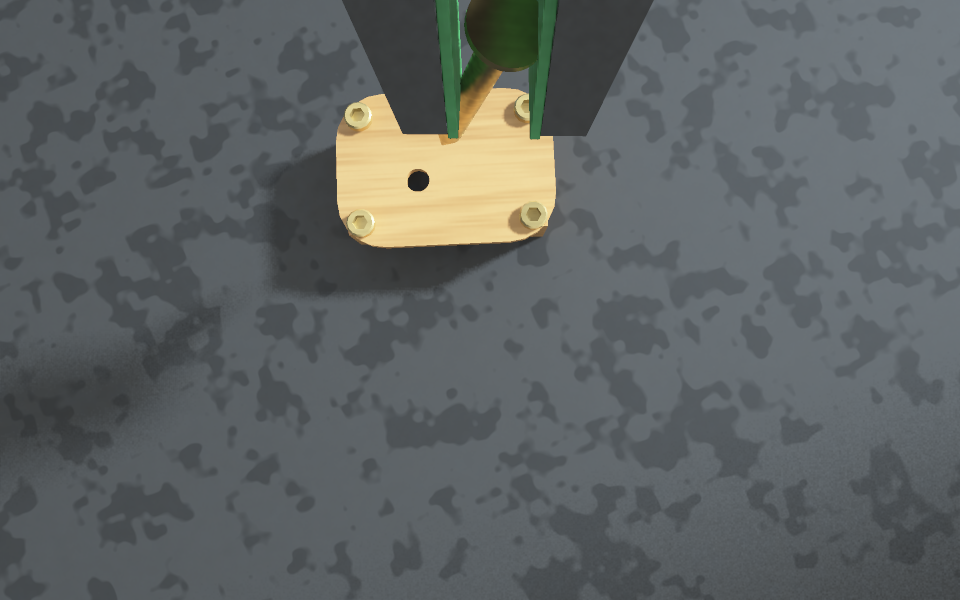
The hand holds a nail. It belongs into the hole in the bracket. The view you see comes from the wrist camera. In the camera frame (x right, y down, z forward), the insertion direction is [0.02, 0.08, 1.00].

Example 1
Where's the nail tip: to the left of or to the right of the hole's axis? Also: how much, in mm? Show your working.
Bottom at x=442, y=143, hole at x=417, y=180
Gap along the axis ≈ 21.2 mm
Pushed straight in, it lands at x=451, y=177
Its miss has a component of 32.2 px to the right
Scale that way ≈ 4.39 px/mm
Offset = 32.2 / 4.39 = 7.3 mm
Answer: 7.3 mm right
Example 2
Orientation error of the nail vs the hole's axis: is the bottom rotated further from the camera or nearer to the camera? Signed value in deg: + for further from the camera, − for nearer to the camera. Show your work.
Bottom at x=442, y=143
30 mm back along its center line: x=484, y=68
If it were straight, that would be at x=422, y=59
The difference has a component of 24.6 px nearer to the camera
At about 7.26 px/mm, that's 24.6 / 7.26 = 3.4 mm
Its top leans asin(3.4 / 30) = 7° that way, so its bottom points further from the camera
Answer: +7
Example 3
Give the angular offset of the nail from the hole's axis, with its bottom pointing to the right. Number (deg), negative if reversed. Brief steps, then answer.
Bottom at x=442, y=143
30 mm back along its center line: x=484, y=68
If it were straight, that would be at x=422, y=59
The difference has a component of 55.9 px to the right
At about 7.54 px/mm, that's 55.9 / 7.54 = 7.4 mm
Its top leans asin(7.4 / 30) = 14° that way, so its bottom points to the left
Answer: -14
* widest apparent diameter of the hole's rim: 23 px
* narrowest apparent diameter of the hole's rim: 23 px
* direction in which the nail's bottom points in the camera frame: [-0.25, 0.05, 0.97]
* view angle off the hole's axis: 19°
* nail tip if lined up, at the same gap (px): x=402, y=146
